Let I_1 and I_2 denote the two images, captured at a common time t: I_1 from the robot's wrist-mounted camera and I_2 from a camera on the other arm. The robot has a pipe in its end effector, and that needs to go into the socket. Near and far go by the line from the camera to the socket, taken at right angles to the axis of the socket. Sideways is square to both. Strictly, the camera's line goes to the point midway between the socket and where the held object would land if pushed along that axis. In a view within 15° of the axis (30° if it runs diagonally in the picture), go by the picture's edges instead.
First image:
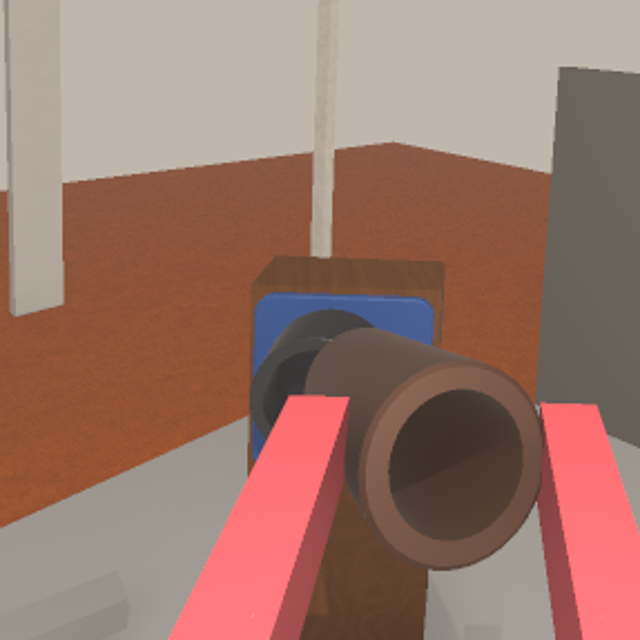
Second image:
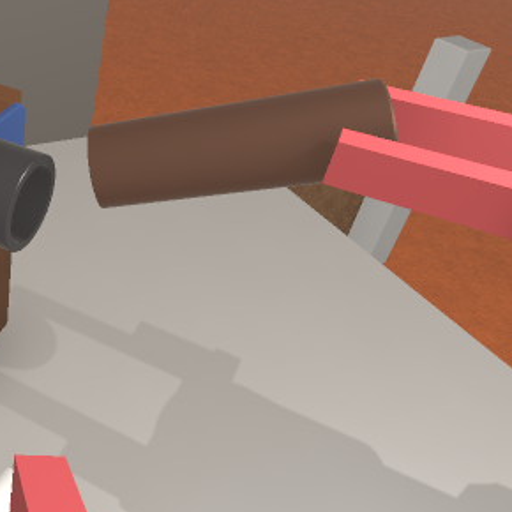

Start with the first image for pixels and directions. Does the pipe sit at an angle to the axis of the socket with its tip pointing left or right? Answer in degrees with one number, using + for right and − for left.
-10

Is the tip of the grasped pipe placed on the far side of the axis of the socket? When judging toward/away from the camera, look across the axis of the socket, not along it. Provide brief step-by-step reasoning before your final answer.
The first image: tip at [363, 385], socket at [316, 400]
The second image: tip at [98, 167], socket at [31, 204]
Let g be the gap along the axis, d the offset away from the first image's camera, and s the offset to the right in the first image
s ≈ 14.0 mm
In the first image it looks -9.1 mm out along the axis: 0.51 g + 0.86 d - 0.04 s = -9.1
In the second image it looks 22.8 mm out along the axis: 0.93 g + 0.13 d + 0.33 s = 22.8
Solving: g = 22.8 mm, d = -23.5 mm
So: No

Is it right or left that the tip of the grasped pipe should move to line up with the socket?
Left

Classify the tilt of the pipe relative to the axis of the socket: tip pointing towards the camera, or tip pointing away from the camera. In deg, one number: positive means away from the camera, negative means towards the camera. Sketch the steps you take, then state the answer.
Tip at [363, 385]
50 mm back along its center line: [391, 408]
If it were straight, that would be at [335, 476]
The difference has a component of 69.3 px towards the camera
At about 3.4 px/mm, that's 69.3 / 3.4 = 20.4 mm
Its tail end leans asin(20.4 / 50) = 24° that way, so its tip points away from the camera
So: 24
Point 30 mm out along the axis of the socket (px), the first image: [296, 446]
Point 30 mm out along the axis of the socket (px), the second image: [89, 225]
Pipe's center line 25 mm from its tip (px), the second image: [152, 159]
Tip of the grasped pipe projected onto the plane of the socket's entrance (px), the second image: [54, 152]
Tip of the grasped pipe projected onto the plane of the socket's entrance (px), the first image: [372, 355]
